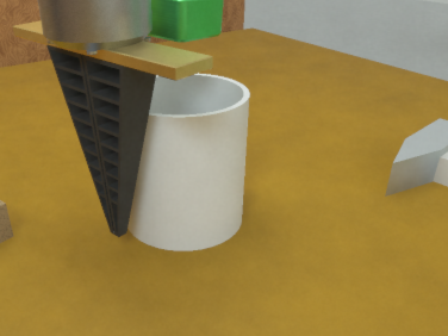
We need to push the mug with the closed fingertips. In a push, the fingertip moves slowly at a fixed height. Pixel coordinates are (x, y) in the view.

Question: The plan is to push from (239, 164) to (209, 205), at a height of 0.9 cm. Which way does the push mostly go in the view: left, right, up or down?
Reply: down

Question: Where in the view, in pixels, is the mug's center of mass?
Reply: (179, 164)

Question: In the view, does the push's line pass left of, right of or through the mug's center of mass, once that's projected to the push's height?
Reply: Right of it

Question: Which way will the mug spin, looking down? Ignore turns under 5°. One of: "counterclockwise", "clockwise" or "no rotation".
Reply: clockwise
